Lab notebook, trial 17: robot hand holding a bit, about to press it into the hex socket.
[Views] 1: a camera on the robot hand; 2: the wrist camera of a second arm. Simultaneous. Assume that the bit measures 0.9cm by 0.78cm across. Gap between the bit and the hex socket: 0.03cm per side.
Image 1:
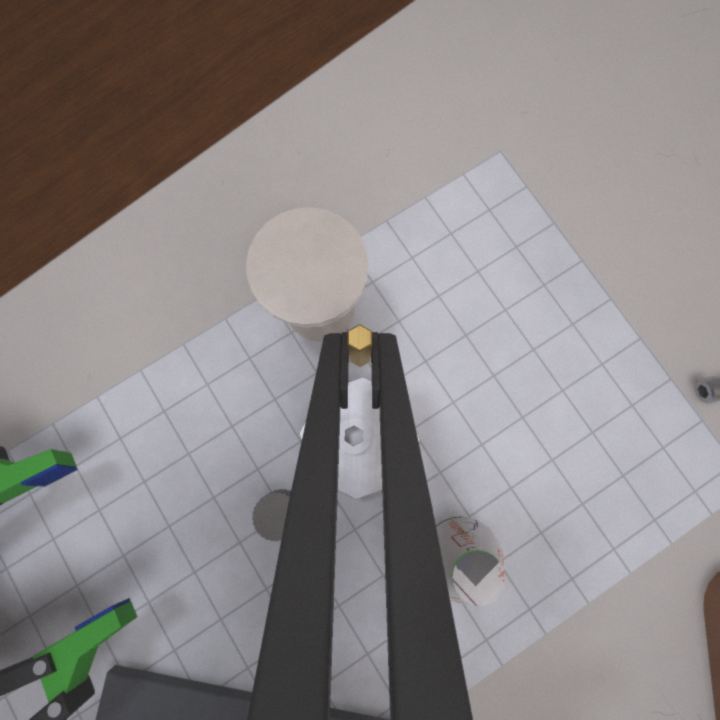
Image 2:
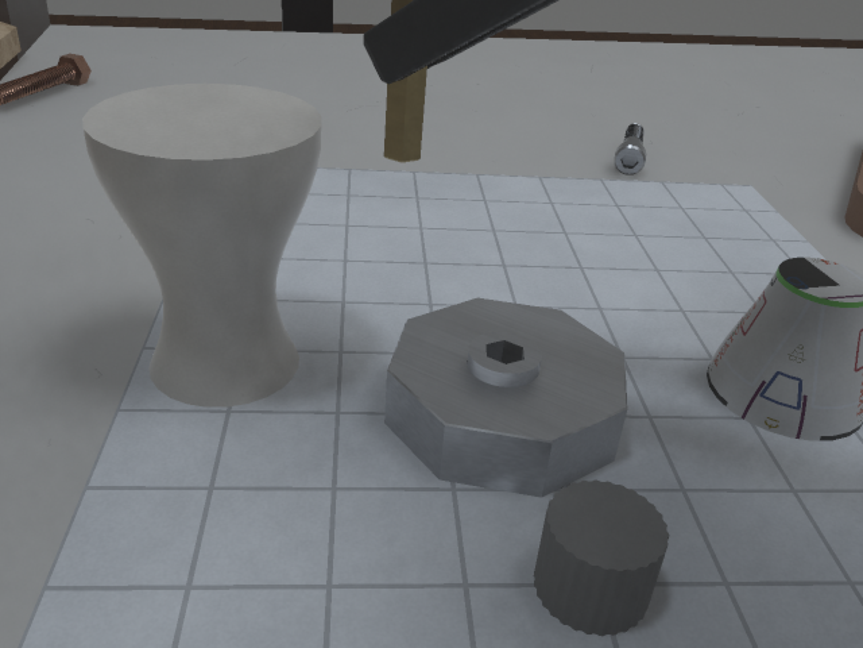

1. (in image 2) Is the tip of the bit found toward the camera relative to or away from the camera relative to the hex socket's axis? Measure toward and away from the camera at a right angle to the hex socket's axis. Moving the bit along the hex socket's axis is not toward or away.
away

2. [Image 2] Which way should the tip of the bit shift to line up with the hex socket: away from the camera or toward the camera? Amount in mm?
toward, 15.6 mm

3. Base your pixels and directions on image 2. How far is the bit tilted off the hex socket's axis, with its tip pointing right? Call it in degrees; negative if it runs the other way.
-1
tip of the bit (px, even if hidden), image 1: x=360, y=356
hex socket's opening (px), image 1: x=353, y=435
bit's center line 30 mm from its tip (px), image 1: x=359, y=342
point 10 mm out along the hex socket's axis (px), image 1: x=353, y=435
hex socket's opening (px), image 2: x=505, y=351
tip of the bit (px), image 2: x=402, y=156
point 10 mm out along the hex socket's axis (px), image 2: x=510, y=313
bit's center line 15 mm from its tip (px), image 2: x=406, y=86
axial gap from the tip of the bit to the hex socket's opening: 37.4 mm
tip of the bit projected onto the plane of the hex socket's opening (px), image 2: x=394, y=304
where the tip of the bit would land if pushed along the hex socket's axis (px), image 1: x=360, y=369
